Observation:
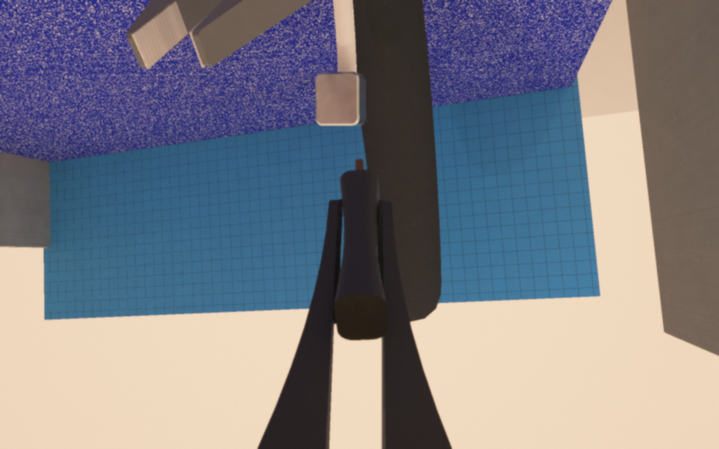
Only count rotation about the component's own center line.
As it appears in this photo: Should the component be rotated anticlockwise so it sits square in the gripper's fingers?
No
